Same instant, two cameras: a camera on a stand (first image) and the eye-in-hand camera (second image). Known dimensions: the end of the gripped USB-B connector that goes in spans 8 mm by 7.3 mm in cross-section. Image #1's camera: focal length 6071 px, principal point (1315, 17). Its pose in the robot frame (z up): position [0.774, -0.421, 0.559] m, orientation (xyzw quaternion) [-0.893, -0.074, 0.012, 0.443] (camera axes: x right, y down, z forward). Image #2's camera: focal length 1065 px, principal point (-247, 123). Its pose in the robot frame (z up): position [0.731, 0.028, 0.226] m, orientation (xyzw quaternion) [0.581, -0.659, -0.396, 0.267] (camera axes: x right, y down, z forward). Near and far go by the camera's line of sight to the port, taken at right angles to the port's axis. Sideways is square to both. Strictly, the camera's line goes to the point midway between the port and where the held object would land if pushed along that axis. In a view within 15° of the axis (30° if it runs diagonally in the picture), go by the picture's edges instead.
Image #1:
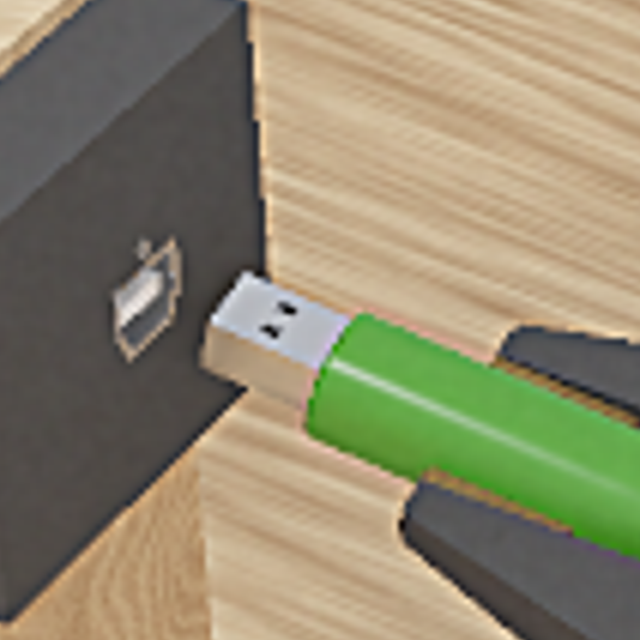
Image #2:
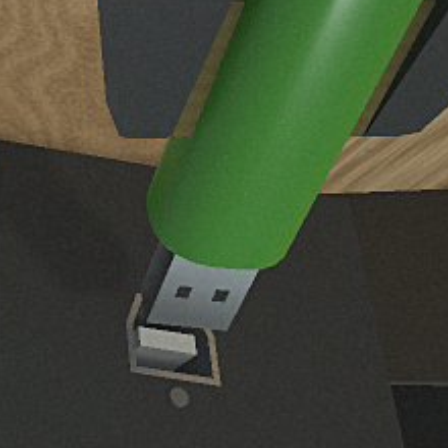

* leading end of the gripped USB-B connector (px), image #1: (219, 323)
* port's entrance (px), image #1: (147, 302)
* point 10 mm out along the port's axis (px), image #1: (233, 336)
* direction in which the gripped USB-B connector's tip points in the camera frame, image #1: [-0.92, -0.39, 0.07]
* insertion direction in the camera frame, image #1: [-0.89, -0.31, 0.34]
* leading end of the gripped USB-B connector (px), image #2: (179, 299)
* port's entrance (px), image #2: (171, 337)
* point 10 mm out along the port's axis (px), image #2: (217, 302)
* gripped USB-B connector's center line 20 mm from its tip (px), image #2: (240, 166)
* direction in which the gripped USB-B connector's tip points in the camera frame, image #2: [0.00, 0.73, 0.69]
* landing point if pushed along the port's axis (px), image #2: (150, 323)
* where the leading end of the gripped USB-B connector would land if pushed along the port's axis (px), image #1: (161, 300)
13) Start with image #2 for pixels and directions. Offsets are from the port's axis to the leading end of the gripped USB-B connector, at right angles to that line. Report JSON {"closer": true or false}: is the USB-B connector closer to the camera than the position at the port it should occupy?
{"closer": true}
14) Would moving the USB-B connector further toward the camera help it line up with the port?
No
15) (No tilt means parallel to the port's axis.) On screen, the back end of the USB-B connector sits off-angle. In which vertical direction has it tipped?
Up
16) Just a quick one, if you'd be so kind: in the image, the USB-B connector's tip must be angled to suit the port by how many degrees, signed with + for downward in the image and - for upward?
-16°
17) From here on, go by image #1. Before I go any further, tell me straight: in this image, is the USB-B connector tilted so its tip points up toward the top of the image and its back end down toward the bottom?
Yes
